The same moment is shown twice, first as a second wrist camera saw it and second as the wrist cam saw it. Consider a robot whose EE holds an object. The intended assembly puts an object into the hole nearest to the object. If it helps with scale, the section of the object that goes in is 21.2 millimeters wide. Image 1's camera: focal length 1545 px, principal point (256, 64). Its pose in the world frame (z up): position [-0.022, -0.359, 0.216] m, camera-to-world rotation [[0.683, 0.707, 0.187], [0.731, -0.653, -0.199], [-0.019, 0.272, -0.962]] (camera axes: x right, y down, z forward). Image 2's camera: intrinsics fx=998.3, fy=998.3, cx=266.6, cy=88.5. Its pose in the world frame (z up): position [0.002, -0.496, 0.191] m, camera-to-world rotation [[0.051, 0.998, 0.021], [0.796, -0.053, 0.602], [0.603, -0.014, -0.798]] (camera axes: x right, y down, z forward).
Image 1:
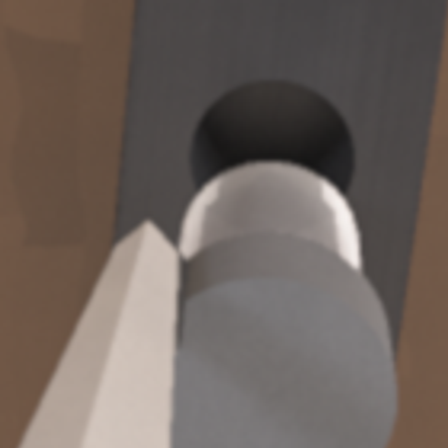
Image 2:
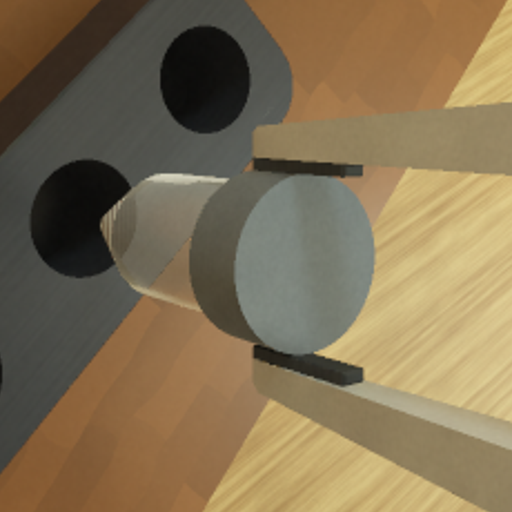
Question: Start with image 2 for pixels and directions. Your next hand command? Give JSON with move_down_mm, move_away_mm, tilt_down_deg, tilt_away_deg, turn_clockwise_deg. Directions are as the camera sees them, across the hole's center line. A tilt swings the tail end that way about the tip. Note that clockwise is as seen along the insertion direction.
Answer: {"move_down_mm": -0.1, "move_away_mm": 0.2, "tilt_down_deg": 0, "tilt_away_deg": 0, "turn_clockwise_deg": 0}
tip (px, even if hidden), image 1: (270, 190)
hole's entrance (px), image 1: (272, 159)
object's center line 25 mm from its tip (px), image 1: (268, 266)
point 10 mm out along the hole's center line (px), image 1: (271, 184)
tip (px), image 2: (113, 224)
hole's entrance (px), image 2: (85, 218)
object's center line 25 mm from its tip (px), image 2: (185, 238)
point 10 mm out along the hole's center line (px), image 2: (109, 223)
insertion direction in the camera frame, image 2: [-0.60, 0.01, 0.80]
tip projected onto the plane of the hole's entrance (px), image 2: (84, 218)
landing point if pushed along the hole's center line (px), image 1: (271, 160)
